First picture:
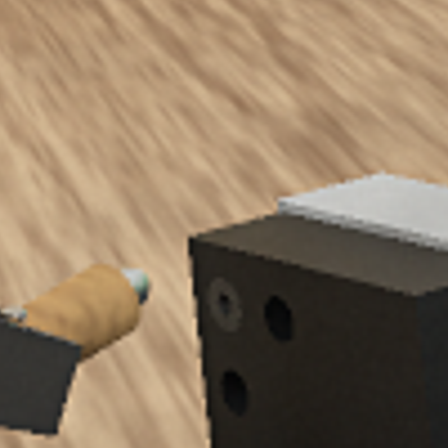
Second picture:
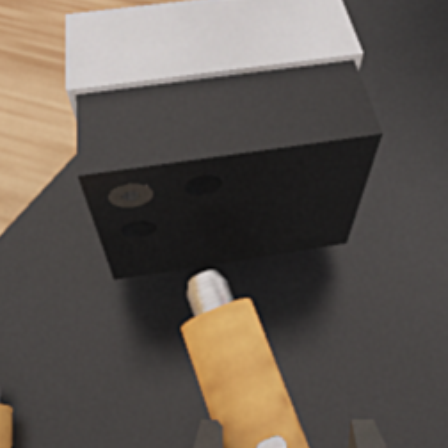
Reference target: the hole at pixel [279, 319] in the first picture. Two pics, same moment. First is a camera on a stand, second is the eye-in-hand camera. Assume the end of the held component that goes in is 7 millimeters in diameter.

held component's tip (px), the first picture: (138, 282)
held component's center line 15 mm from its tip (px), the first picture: (77, 319)
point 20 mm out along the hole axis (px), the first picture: (180, 347)
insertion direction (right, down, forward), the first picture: [0.88, -0.15, 0.46]
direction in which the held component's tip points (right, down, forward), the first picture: [0.73, -0.30, 0.61]
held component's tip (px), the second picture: (202, 276)
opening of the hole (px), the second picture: (203, 185)
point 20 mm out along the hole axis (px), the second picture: (218, 275)
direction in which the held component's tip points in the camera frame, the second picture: [-0.36, -0.81, 0.46]
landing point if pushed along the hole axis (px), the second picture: (185, 158)
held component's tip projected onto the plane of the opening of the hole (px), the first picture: (260, 249)
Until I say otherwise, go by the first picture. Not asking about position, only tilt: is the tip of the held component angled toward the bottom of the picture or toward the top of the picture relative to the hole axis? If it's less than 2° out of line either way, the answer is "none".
up
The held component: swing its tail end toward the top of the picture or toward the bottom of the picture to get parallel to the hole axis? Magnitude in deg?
up, 12°
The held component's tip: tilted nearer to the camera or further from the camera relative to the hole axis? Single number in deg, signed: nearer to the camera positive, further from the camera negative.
-9
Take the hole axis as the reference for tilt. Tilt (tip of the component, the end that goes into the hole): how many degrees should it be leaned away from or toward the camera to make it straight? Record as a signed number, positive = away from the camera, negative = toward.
-9°
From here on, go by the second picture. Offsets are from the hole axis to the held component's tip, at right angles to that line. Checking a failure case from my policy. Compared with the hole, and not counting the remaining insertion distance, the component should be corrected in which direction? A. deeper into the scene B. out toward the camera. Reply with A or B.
A
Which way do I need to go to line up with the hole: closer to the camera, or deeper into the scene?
Deeper into the scene.
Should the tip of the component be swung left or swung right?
It should be swung right.
